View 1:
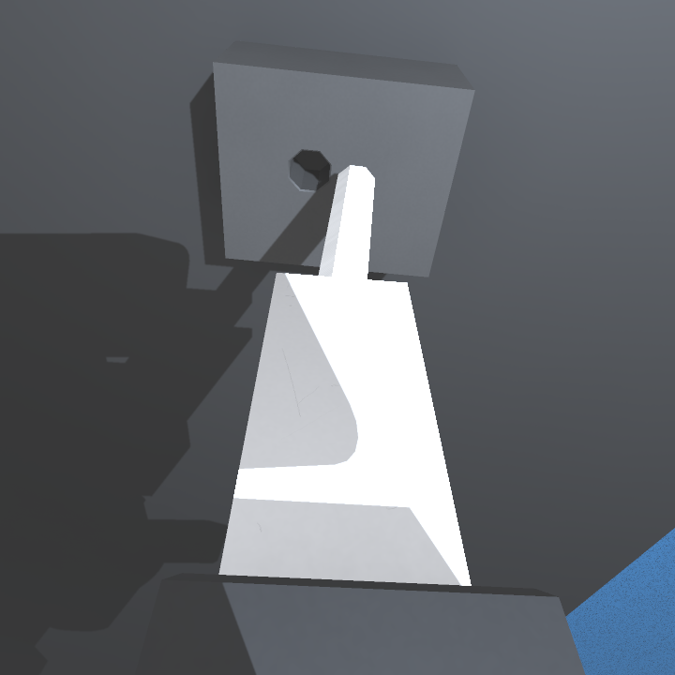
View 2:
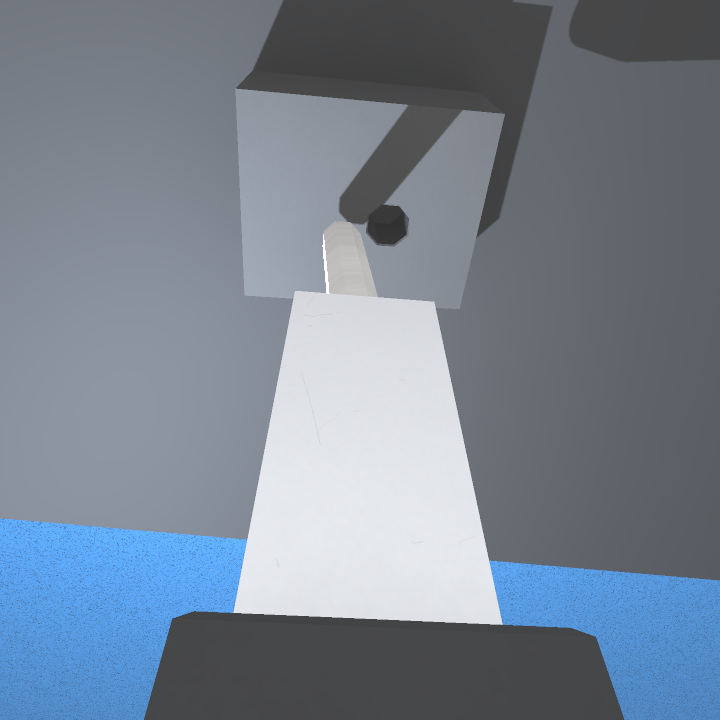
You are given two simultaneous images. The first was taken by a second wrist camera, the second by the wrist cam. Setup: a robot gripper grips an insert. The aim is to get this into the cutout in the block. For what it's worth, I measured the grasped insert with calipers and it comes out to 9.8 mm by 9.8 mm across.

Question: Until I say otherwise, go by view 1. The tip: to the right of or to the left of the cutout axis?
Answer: right
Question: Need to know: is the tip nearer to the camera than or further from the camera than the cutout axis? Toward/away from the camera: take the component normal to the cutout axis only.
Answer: nearer
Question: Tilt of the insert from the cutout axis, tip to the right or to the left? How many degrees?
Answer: right, 3°
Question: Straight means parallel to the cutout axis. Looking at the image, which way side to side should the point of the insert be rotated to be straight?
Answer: Left
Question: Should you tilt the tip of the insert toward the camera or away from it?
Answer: away
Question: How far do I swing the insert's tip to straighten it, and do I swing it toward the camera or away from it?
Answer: 4°, away from the camera
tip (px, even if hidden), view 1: (355, 182)
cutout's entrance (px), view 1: (309, 171)
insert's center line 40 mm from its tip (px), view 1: (344, 269)
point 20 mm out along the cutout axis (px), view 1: (303, 202)
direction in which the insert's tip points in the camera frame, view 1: [0.09, -0.69, 0.72]
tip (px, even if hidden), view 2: (341, 238)
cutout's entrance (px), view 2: (388, 225)
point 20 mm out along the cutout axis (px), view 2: (394, 256)
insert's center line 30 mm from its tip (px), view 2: (349, 285)
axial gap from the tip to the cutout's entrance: 8 mm
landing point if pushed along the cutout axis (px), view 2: (341, 227)
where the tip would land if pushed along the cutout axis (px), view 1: (355, 171)
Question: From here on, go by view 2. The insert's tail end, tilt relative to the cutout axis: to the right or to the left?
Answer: right
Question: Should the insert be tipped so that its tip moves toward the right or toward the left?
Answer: Its tip should move toward the right.
